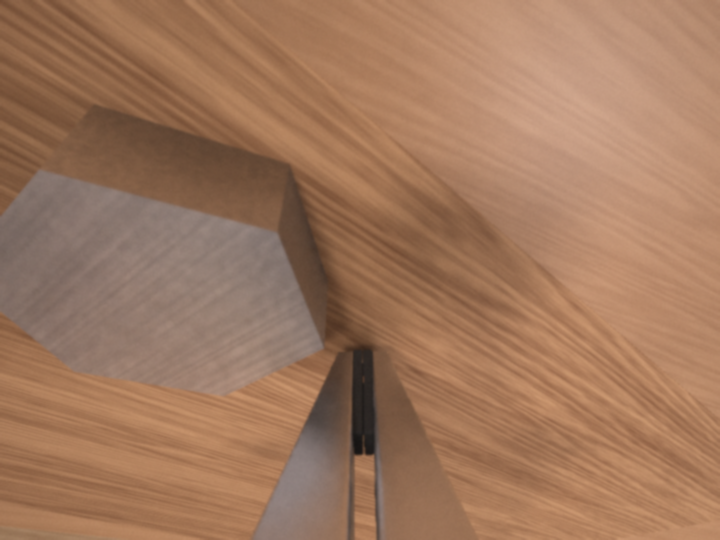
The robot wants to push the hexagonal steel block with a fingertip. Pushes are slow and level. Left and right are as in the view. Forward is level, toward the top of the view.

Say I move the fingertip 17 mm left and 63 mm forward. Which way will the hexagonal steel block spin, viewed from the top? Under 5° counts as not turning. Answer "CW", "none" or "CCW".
CCW

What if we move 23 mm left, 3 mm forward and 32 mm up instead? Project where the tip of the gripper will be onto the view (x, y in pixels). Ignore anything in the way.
(264, 476)

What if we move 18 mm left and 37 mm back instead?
(311, 419)
